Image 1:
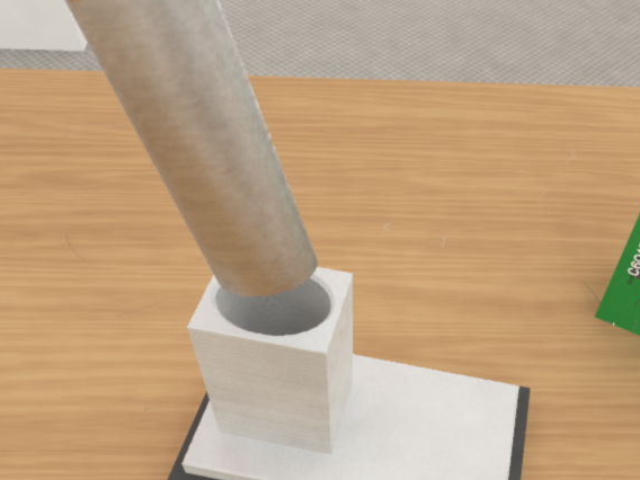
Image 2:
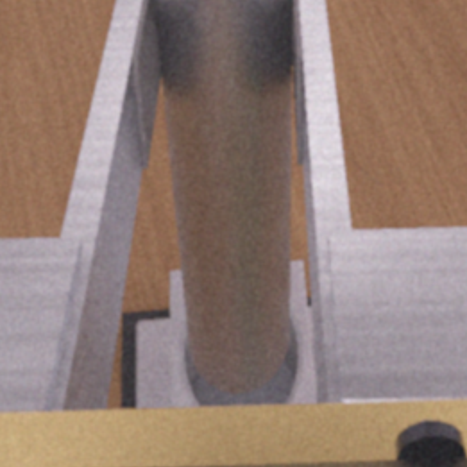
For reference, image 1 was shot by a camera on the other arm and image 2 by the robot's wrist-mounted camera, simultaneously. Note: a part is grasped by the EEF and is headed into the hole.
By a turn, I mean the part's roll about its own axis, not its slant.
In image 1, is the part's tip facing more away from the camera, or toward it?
away
